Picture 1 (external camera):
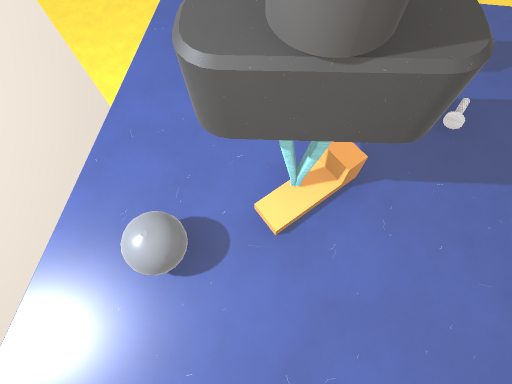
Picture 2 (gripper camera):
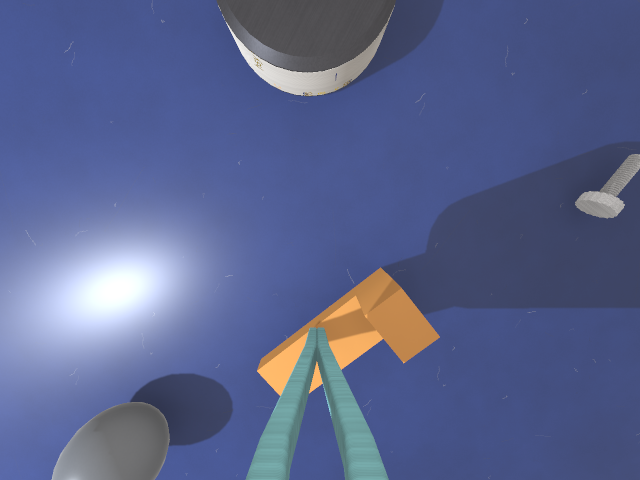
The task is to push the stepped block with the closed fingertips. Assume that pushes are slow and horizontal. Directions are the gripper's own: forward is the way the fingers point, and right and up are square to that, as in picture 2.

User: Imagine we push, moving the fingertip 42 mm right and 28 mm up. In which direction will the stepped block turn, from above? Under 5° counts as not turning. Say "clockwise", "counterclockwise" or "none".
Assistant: clockwise

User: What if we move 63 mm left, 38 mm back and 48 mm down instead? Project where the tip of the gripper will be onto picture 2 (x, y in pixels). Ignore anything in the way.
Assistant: (186, 470)

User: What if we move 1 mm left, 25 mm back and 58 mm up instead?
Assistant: (315, 252)
